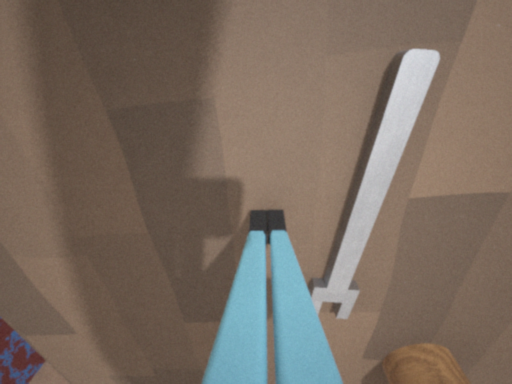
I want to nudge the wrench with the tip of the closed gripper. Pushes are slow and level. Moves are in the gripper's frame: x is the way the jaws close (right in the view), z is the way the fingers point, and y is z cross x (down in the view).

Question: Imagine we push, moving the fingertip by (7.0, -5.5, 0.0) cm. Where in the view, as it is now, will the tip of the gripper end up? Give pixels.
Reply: (419, 108)

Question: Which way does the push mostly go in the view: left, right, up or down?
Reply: right

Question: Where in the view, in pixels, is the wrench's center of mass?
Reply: (353, 233)

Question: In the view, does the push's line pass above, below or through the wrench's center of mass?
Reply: Above it

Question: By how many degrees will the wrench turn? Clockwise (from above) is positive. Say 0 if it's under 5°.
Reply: 13
